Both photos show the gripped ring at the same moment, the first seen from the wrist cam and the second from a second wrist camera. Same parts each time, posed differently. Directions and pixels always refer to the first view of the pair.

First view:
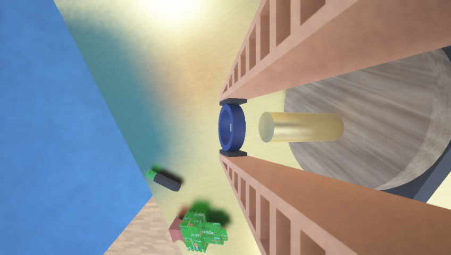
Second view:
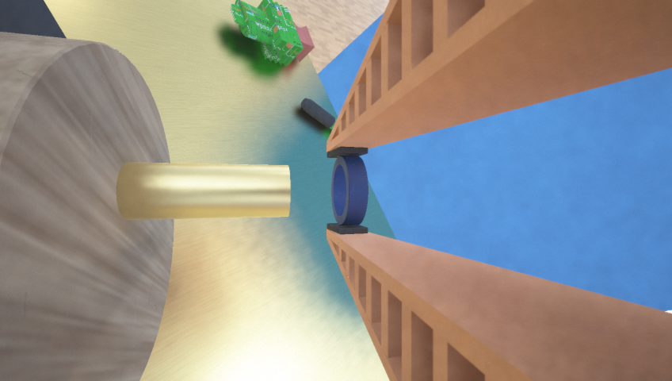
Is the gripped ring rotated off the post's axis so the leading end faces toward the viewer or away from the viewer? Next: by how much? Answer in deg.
0.0°

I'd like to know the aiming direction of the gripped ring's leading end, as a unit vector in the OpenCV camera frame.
[0.95, 0.00, 0.32]

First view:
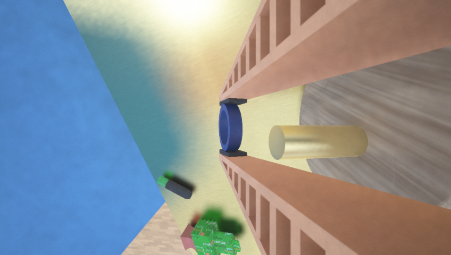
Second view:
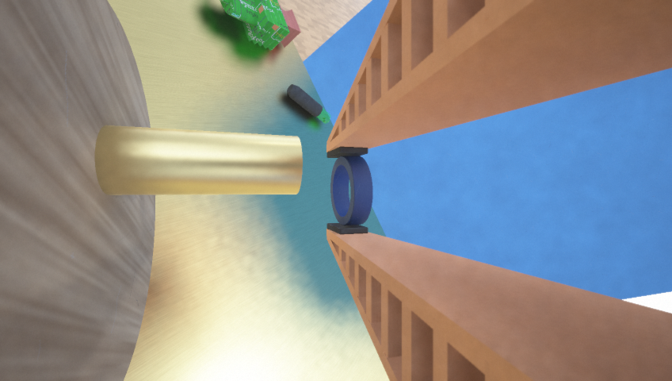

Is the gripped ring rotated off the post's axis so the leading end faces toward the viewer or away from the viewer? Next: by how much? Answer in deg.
toward, 0.1°

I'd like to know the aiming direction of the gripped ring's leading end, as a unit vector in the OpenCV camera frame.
[0.97, -0.03, 0.24]

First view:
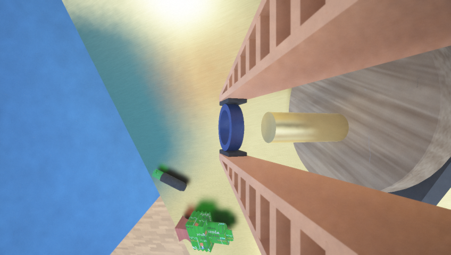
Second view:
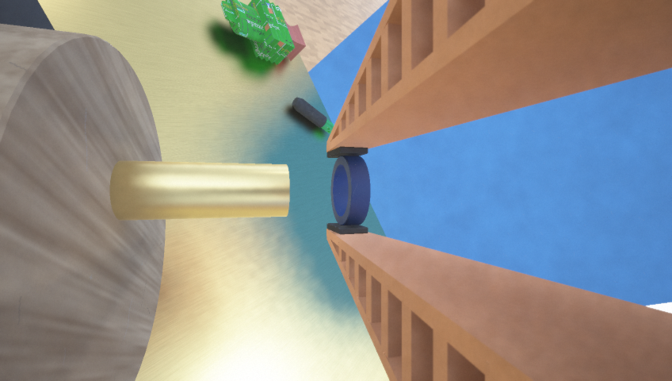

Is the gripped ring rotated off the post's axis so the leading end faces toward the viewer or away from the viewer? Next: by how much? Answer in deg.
0.0°

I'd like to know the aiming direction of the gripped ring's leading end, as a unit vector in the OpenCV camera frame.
[0.96, 0.00, 0.28]

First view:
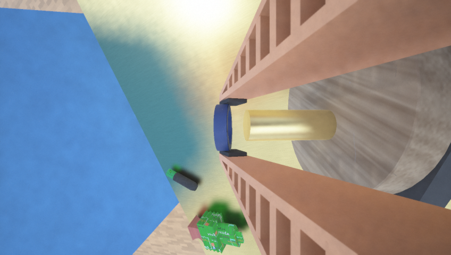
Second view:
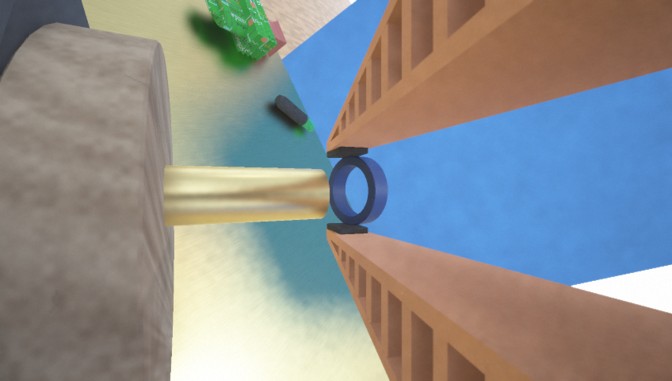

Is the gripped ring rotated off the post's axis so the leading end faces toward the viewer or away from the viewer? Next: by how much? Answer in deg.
toward, 15.2°

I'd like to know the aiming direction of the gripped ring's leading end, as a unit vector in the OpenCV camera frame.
[0.99, -0.02, -0.13]
